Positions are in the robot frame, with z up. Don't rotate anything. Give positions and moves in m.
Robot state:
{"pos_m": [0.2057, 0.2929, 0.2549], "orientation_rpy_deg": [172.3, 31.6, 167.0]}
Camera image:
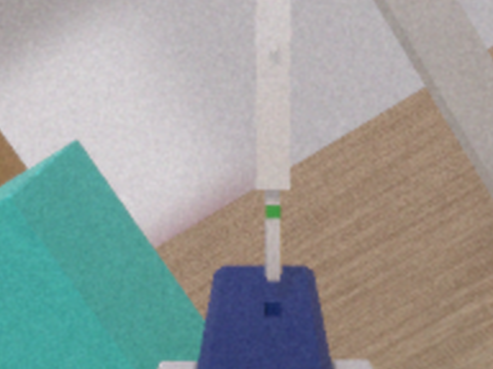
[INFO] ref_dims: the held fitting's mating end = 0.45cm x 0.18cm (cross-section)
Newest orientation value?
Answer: [172.3, 31.6, 167.0]
